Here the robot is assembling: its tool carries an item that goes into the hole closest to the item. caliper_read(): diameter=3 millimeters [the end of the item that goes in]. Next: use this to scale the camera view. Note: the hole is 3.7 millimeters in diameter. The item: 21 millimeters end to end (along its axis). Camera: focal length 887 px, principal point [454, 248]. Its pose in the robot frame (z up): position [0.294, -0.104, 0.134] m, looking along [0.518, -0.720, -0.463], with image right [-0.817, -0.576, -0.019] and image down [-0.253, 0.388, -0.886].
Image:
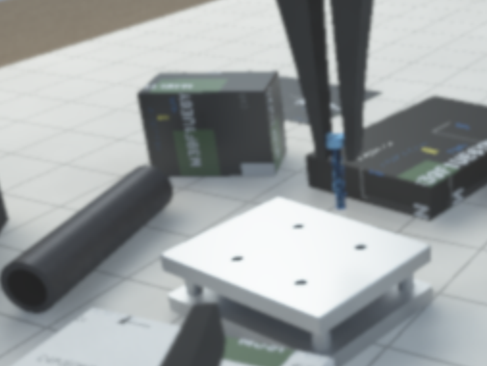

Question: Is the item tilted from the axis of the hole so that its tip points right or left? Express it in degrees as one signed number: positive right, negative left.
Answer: 0
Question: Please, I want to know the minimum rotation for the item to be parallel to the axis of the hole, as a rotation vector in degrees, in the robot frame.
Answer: [0, 0, 0]
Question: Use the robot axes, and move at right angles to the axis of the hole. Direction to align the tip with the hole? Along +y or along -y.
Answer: -y
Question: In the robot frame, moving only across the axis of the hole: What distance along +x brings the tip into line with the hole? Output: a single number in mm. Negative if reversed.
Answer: -5
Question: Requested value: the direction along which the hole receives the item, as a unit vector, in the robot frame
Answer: [0.00, 0.00, -1.00]
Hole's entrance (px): [360, 247]
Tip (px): [341, 208]
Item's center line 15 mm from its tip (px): [337, 158]
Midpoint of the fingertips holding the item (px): [339, 156]
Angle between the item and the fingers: 0°
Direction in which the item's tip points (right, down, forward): [0.02, 0.89, 0.46]
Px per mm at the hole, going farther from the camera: 1.6
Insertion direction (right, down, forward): [0.02, 0.89, 0.46]
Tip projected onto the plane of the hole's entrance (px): [344, 244]
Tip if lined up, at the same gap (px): [357, 210]
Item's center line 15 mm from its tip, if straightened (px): [336, 158]
